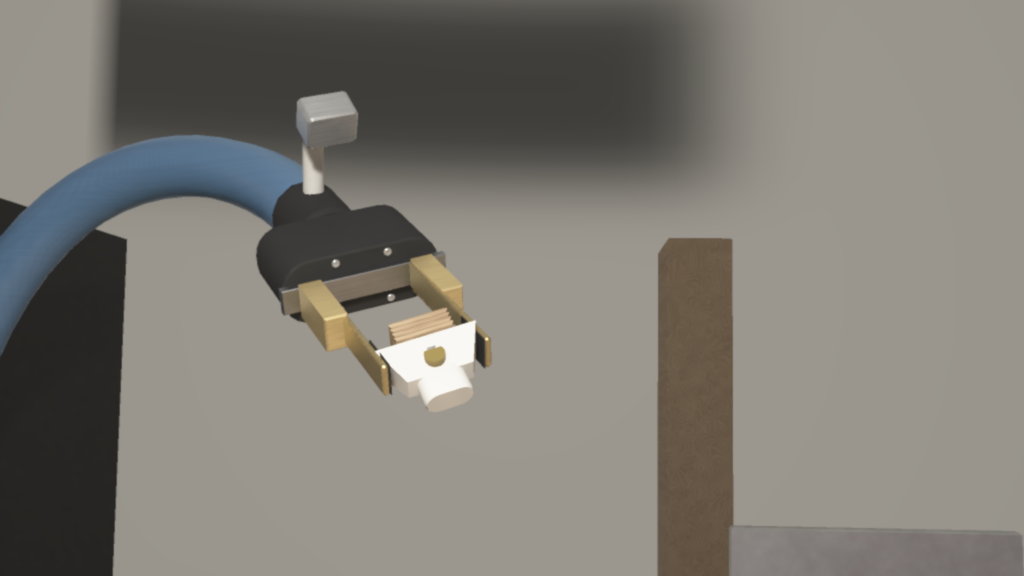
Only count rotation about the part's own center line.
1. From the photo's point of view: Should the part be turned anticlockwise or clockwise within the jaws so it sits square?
clockwise
